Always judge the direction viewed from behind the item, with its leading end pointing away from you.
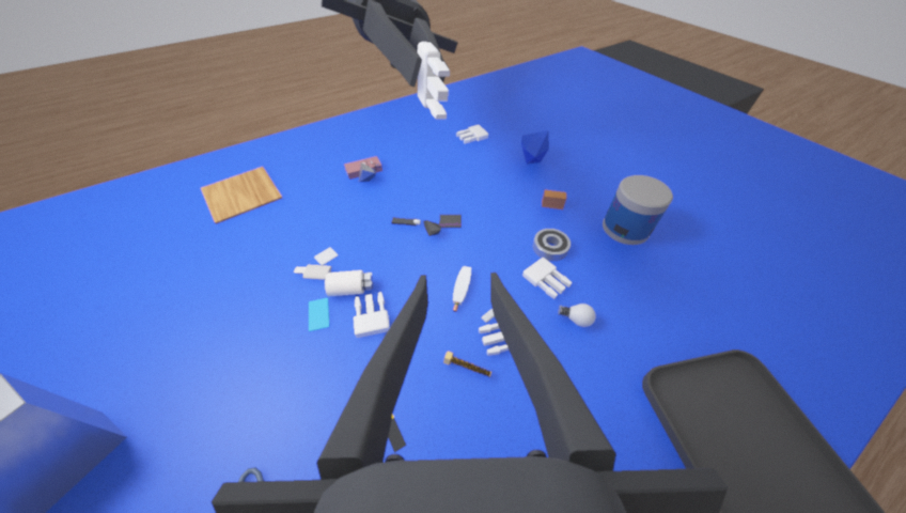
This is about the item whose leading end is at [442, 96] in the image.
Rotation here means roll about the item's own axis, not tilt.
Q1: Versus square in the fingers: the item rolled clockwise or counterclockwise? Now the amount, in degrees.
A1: 16 degrees clockwise

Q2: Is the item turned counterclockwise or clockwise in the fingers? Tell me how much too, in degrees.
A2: 16 degrees clockwise

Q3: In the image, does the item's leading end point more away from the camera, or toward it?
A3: Toward
